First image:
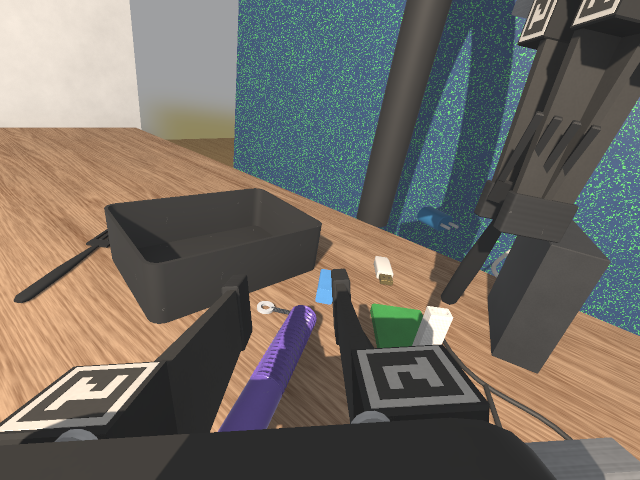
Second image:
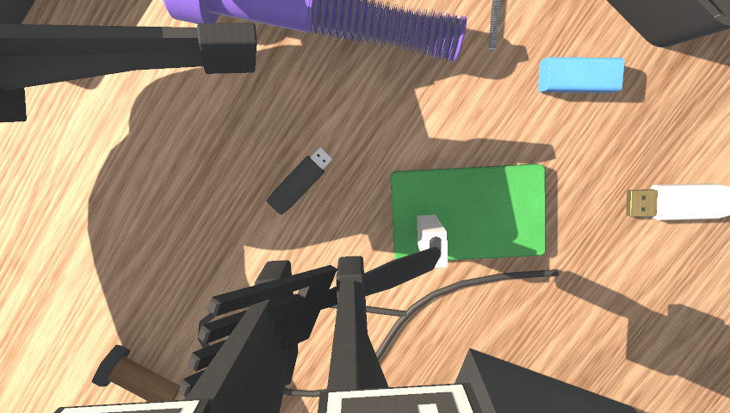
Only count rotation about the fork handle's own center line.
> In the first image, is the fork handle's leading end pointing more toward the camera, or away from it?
away
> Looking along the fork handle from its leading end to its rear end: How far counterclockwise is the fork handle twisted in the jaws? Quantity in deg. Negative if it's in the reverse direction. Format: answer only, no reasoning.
+28
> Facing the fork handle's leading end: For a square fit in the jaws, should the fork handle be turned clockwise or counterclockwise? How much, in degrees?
clockwise, 28°
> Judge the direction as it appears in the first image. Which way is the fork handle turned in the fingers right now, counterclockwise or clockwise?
clockwise
